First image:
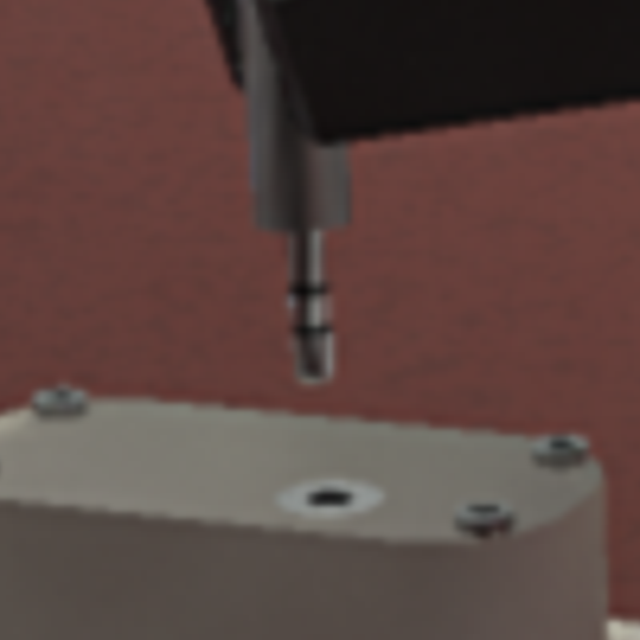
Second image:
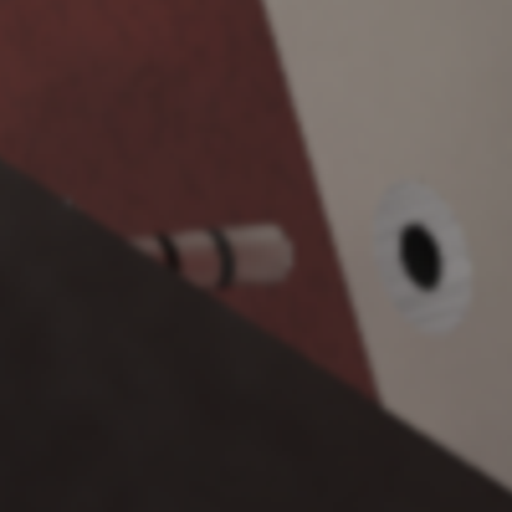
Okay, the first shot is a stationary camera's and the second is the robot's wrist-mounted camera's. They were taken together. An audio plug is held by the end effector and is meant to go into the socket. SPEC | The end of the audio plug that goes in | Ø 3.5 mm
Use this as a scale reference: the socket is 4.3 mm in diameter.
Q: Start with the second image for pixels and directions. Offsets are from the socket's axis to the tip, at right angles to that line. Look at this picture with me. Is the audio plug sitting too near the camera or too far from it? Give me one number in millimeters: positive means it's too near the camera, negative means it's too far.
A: +1.0 mm
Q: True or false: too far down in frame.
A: False
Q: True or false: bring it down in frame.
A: True
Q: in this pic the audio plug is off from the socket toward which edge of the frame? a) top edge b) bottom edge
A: a
